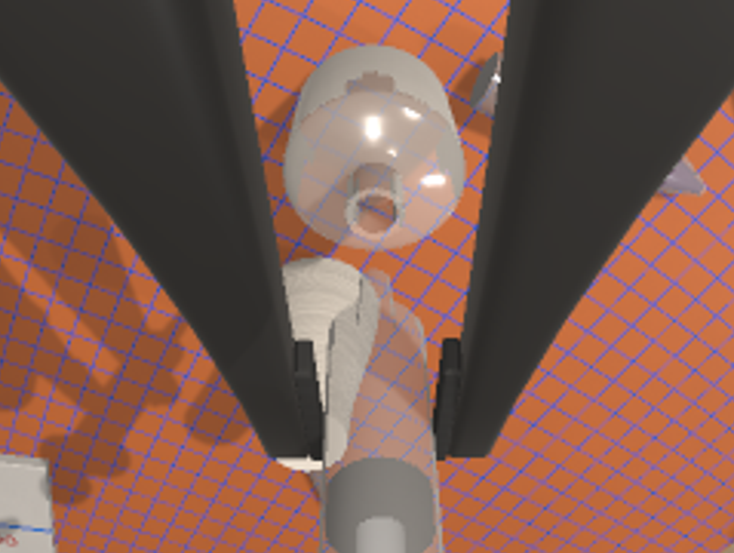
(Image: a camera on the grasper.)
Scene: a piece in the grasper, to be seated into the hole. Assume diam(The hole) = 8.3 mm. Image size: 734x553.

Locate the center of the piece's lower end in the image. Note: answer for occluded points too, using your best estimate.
x=374, y=281
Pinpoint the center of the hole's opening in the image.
x=375, y=214
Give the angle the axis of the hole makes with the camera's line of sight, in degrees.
25
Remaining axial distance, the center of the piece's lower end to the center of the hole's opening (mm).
25.9 mm
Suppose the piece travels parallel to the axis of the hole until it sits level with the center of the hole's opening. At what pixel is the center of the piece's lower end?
x=373, y=215
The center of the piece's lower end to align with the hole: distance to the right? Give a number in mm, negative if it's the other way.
+0.3
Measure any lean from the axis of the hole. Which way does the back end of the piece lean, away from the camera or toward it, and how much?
Away from the camera, 3 degrees.
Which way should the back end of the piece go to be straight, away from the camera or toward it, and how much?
Toward the camera, 3 degrees.
